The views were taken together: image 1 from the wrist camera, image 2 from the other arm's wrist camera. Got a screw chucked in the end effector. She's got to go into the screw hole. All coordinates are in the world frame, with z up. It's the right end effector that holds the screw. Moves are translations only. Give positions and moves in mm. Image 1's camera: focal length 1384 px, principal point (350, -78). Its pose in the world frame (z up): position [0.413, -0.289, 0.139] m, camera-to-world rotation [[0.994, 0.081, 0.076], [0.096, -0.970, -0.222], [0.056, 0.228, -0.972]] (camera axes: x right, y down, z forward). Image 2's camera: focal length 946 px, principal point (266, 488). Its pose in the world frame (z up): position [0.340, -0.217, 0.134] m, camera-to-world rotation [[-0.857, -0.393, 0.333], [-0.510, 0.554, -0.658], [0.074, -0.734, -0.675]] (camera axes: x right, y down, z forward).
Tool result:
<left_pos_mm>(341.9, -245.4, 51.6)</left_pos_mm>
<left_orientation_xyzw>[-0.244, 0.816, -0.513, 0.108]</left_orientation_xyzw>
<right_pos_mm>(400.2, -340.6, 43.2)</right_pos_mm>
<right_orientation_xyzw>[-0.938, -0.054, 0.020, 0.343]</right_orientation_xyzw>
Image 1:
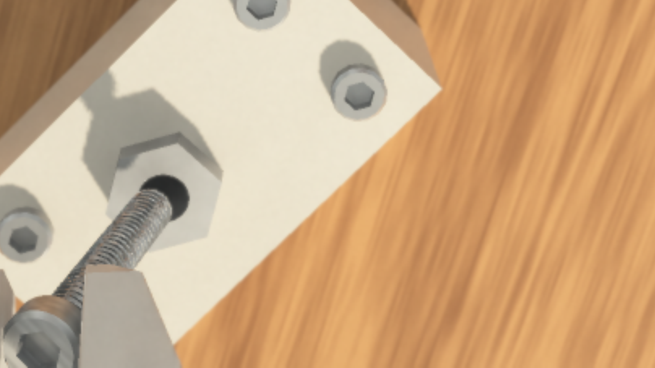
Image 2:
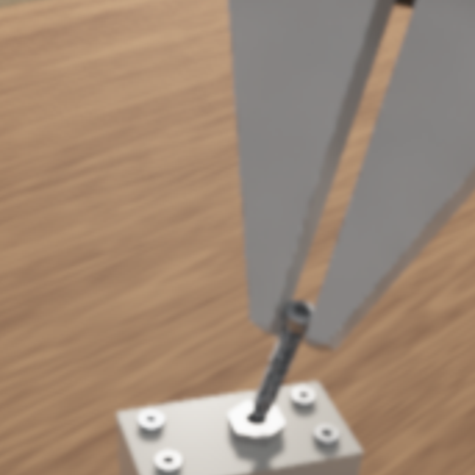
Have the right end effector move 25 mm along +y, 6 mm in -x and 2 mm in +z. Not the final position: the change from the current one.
(-6.0, 25.0, 2.0)

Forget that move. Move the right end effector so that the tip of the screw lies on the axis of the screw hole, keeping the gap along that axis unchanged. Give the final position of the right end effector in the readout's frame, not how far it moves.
(401.1, -340.8, 43.2)

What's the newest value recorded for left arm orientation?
[-0.244, 0.816, -0.513, 0.108]
